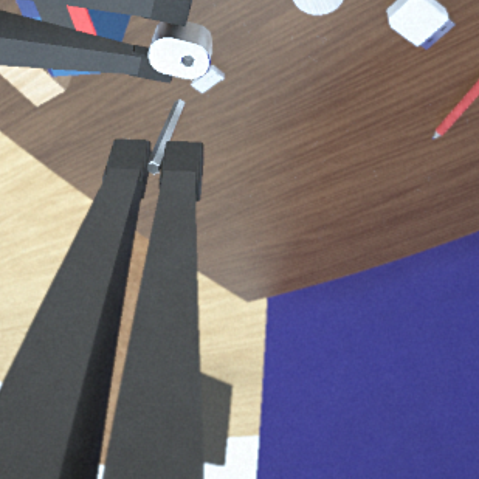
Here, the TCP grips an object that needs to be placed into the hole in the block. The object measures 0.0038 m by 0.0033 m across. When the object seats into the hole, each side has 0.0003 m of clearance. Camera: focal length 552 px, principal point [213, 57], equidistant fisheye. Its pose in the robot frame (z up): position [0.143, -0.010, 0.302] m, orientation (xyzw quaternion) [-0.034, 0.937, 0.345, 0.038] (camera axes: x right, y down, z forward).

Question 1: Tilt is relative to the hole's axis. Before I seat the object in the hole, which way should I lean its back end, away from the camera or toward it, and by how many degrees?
Away from the camera, by 8.5 degrees.
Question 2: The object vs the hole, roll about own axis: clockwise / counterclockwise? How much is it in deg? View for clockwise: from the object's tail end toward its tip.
Hard to tell from this view: probably between 3.0° counterclockwise and 39.0° counterclockwise. I'd look again from closer, or from another side.
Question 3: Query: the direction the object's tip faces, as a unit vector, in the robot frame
[-0.04, 0.37, -0.93]
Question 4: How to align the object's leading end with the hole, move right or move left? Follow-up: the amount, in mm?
0.3 mm right
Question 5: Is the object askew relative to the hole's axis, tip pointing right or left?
Right
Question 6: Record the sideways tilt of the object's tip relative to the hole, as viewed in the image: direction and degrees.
Right, 5.9°
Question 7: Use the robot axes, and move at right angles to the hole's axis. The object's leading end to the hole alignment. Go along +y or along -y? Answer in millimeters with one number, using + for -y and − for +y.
6.3
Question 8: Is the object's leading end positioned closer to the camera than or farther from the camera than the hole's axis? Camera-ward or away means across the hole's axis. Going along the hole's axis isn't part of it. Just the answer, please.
Farther
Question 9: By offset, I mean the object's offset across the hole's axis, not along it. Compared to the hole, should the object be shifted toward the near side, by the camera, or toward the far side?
Toward the near side, 6.6 mm.
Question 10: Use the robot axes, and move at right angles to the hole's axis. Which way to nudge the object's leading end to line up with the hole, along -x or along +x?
-x
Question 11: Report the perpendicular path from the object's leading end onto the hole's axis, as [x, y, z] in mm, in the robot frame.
[-1.1, -6.3, -1.4]
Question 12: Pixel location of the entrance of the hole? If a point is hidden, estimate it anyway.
[187, 62]
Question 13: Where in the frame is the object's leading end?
[179, 104]
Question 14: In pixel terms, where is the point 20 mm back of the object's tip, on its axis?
[167, 133]
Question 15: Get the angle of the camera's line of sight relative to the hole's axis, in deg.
28.9
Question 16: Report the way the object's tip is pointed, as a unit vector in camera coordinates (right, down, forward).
[0.11, -0.32, 0.94]
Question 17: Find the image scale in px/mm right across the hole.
3.1
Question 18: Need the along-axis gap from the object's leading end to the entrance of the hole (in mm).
15.6
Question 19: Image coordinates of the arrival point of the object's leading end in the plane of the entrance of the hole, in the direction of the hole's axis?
[184, 79]
